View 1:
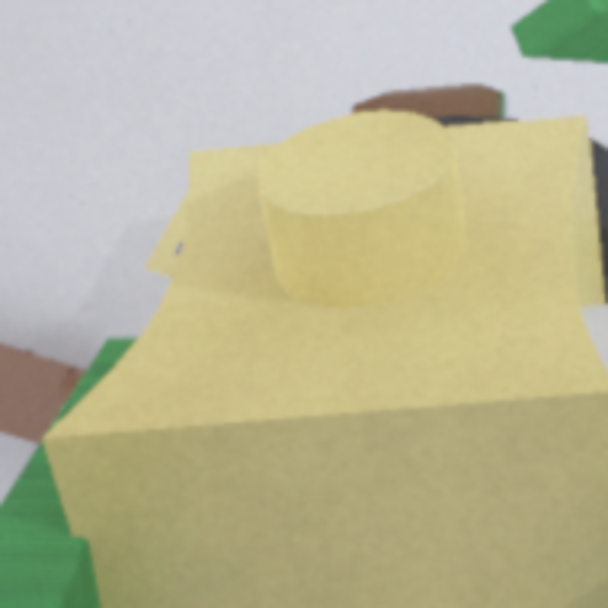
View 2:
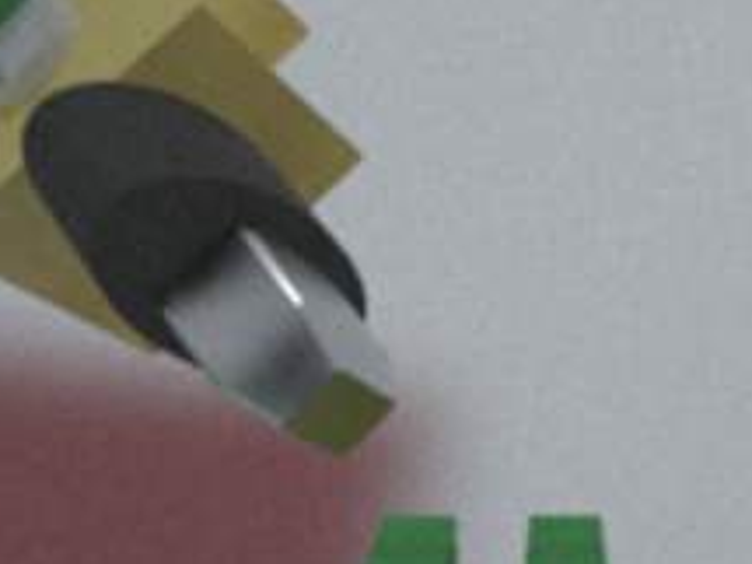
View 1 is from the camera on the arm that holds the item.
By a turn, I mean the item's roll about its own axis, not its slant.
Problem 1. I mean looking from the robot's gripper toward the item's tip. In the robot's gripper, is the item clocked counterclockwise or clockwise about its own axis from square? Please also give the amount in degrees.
counterclockwise, 5.5°
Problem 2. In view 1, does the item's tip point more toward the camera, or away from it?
away
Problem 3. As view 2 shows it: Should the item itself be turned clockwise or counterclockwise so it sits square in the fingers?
counterclockwise
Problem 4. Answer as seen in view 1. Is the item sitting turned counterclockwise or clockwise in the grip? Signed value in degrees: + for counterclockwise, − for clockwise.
5.5
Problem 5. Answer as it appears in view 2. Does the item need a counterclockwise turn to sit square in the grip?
yes
